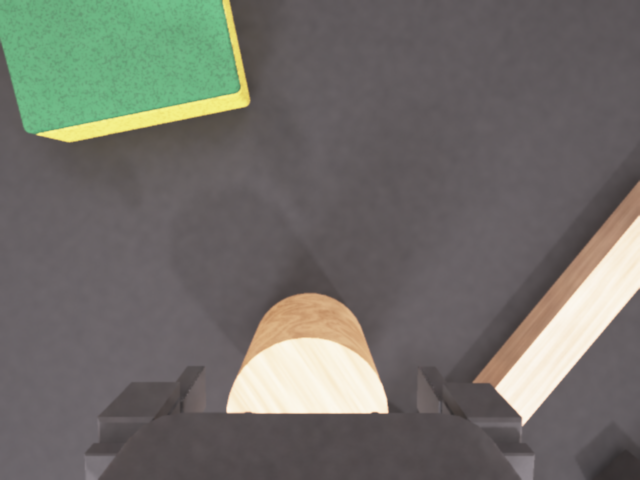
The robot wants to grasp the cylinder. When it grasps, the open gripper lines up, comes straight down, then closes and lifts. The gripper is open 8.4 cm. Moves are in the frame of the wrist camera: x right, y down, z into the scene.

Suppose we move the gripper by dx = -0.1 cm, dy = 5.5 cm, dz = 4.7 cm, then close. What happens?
It slips out as the fingers close.
